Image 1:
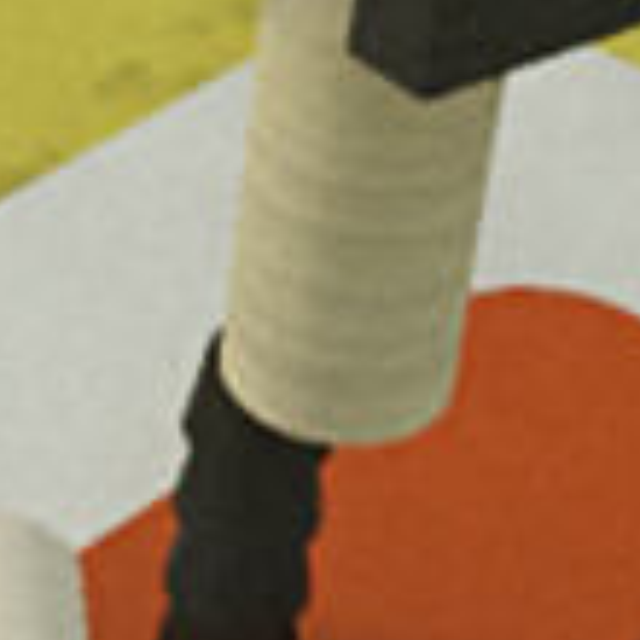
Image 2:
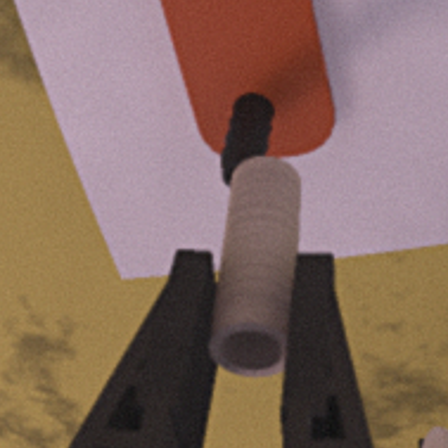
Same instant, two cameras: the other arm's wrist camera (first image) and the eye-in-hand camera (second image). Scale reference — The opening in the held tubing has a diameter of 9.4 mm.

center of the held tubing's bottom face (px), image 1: (335, 371)
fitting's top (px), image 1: (268, 354)
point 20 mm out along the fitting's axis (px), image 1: (309, 58)
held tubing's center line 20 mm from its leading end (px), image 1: (378, 80)
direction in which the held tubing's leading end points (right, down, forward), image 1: [-0.02, 0.81, 0.59]
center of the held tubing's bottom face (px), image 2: (266, 182)
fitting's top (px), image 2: (240, 176)
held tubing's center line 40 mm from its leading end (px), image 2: (252, 348)
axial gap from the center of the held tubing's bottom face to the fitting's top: 2 mm
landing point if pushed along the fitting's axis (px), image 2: (267, 176)
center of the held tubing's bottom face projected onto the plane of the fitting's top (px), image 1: (331, 401)

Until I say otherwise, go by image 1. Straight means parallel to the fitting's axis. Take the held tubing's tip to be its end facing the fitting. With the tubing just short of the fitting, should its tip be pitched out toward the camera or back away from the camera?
Out toward the camera

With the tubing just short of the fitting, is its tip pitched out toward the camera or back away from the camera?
Back away from the camera

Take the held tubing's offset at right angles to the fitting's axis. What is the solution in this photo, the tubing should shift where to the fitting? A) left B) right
A

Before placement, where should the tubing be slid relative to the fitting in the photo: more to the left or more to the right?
It should be slid more to the left.

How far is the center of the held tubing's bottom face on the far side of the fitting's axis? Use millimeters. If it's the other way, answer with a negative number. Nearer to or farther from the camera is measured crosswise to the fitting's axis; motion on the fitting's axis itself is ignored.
-3

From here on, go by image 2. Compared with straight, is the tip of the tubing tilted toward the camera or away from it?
The tip is tilted 2° toward the camera.

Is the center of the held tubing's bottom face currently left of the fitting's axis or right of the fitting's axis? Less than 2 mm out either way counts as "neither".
right

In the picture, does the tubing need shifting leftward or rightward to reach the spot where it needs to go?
It needs shifting leftward.
